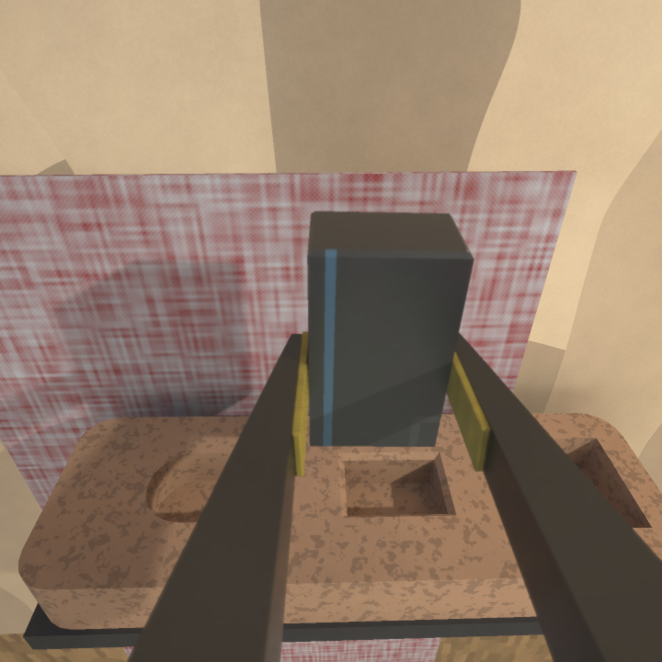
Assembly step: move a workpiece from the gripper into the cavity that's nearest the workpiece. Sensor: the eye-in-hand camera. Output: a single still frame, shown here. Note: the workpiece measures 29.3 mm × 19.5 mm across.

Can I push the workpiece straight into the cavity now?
No. Move the workpiece 8.8 mm to the right and 11.4 mm further from the camera. Then push it straight in.

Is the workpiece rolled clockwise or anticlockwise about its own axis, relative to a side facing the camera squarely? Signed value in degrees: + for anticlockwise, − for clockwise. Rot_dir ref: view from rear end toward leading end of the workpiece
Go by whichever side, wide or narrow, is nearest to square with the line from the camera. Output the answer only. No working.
8
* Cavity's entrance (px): (393, 482)
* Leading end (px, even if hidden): (369, 419)
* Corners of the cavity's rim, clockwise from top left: (344, 457), (435, 455), (449, 510), (347, 511)
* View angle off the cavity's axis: 38 degrees
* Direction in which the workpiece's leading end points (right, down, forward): [-0.02, 0.81, 0.59]
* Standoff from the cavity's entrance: 37.5 mm
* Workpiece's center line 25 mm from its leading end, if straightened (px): (376, 338)
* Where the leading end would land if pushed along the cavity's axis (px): (361, 509)
